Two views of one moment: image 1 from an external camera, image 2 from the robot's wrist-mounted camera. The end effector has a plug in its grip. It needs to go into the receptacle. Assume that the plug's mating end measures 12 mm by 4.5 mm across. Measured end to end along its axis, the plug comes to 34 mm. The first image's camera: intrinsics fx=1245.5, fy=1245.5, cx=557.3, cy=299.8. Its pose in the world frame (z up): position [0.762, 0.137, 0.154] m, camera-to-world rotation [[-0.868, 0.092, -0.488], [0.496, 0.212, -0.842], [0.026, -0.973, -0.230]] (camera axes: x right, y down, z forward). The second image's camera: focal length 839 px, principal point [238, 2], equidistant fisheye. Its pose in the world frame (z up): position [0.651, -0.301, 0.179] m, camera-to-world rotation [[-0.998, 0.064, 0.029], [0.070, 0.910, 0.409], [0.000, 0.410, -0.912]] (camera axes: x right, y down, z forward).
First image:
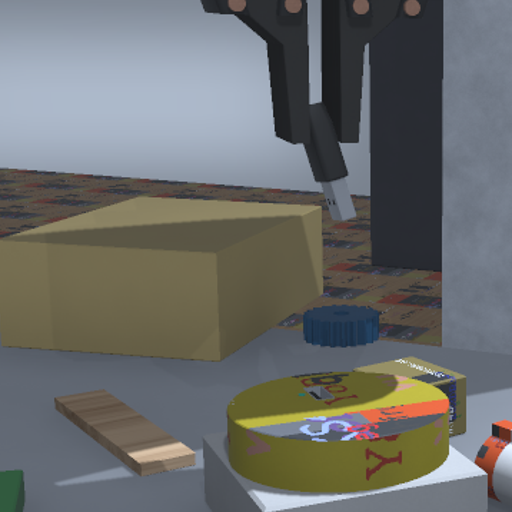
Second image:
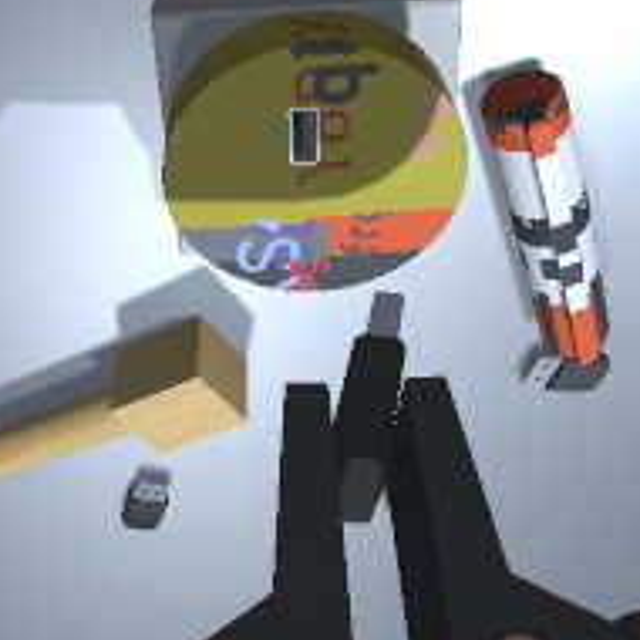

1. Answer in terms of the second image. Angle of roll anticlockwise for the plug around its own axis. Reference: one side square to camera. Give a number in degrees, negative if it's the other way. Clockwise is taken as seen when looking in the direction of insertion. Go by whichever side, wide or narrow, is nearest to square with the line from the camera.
+2.3
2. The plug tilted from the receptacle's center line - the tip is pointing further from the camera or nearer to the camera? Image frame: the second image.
further
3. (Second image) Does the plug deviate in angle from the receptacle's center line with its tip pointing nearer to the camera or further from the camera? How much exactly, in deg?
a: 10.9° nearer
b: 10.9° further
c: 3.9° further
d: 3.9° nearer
b
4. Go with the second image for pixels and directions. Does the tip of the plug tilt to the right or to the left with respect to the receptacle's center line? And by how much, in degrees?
right, 13.2°
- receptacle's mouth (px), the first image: [318, 393]
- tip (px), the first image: [344, 218]
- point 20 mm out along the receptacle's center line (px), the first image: [317, 328]
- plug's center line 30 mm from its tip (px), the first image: [313, 119]
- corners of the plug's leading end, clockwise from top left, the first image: [332, 220], [346, 215], [357, 216], [342, 221]
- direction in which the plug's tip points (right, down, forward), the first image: [0.27, 0.94, 0.21]
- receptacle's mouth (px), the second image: [304, 136]
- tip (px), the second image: [385, 323]
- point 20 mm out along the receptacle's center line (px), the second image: [311, 197]
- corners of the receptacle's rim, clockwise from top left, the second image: [290, 110], [316, 108], [317, 161], [292, 162]
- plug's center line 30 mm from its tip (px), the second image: [356, 466]
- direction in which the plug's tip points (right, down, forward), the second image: [0.26, -0.27, 0.93]
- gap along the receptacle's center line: 52.7 mm
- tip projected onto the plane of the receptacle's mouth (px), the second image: [348, 133]
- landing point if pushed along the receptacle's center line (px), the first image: [346, 389]
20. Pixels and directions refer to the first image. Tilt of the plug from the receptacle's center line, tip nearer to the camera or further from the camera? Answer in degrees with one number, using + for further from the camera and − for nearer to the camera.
-3.8
